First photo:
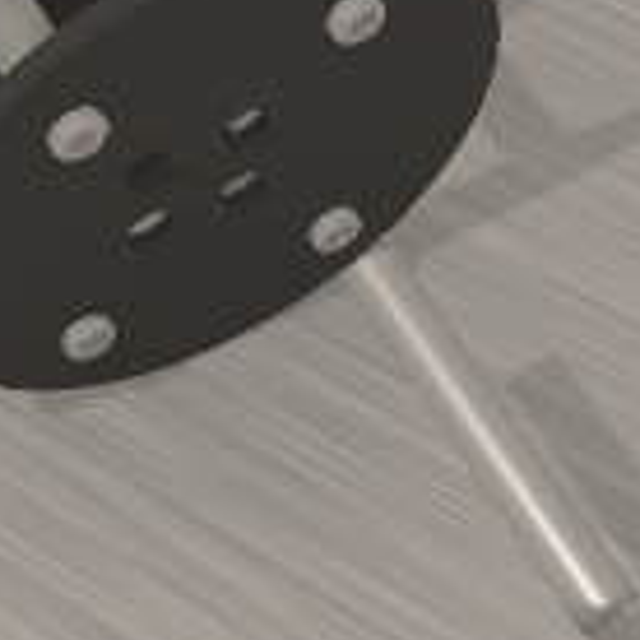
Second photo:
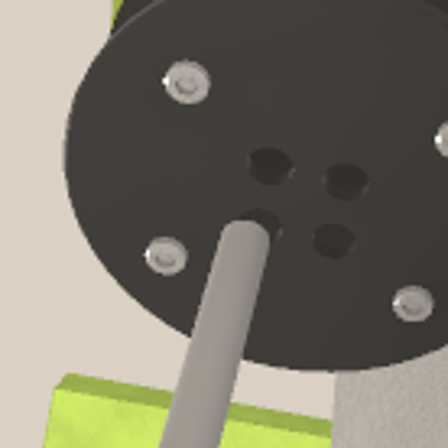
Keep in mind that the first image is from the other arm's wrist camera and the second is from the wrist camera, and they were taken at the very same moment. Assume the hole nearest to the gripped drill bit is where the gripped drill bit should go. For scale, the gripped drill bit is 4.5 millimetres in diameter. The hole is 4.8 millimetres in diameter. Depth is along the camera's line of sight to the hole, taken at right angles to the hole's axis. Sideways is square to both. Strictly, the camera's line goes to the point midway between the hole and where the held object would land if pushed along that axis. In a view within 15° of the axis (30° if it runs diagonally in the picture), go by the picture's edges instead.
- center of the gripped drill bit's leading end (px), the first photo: (369, 265)
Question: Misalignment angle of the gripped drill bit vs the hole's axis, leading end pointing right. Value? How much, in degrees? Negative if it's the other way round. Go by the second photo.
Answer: 0
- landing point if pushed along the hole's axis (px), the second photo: (269, 151)
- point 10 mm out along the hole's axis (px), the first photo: (314, 230)
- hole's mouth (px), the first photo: (247, 132)
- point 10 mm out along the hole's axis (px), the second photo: (254, 223)
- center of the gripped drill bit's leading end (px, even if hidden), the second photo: (246, 236)
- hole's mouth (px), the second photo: (270, 166)
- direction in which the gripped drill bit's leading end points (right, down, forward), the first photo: [-0.41, -0.72, 0.56]
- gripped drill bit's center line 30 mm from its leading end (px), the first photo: (608, 612)
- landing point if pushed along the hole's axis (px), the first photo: (269, 120)
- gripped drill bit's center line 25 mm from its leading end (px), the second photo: (194, 426)
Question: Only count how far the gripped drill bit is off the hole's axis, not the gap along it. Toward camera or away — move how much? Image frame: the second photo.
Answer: 2 mm away from the camera.
